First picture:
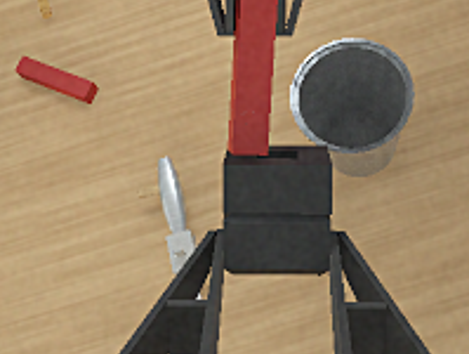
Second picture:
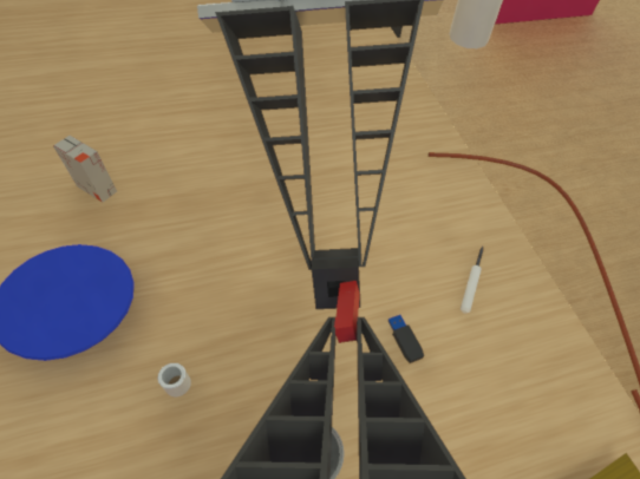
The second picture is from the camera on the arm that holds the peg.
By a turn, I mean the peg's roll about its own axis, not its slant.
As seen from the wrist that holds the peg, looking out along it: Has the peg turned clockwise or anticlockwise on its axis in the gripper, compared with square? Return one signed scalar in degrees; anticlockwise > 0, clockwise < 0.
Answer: 14

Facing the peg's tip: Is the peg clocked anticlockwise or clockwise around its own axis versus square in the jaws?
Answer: Clockwise

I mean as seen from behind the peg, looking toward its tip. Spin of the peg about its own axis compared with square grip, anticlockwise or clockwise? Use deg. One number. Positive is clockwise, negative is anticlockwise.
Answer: -14

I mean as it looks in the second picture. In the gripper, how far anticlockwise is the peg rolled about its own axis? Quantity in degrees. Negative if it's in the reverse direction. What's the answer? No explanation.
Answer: 14
